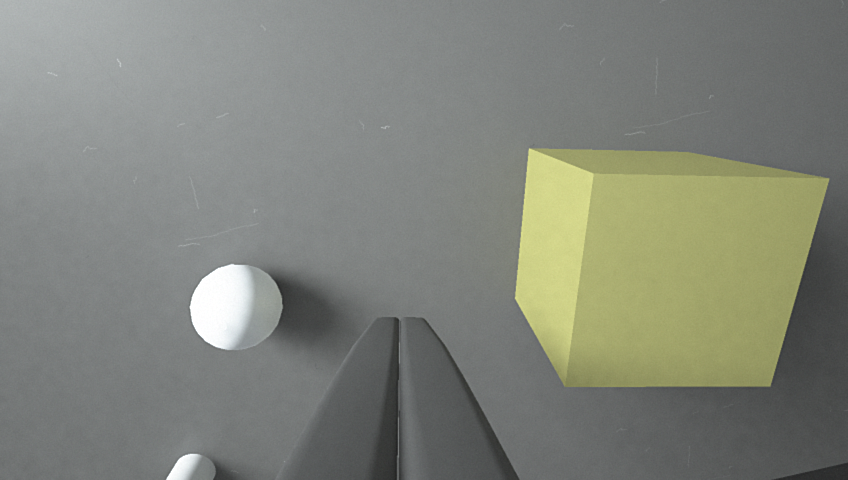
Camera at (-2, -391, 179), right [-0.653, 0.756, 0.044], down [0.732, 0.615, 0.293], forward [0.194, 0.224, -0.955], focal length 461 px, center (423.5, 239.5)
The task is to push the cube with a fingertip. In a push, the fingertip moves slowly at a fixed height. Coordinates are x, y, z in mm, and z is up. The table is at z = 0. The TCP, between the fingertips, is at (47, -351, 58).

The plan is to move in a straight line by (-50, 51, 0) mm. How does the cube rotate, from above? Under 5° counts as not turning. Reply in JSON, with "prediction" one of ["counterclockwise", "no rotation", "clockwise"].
{"prediction": "counterclockwise"}

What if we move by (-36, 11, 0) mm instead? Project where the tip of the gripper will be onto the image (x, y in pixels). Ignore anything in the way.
(512, 260)

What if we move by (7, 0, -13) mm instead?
(386, 320)
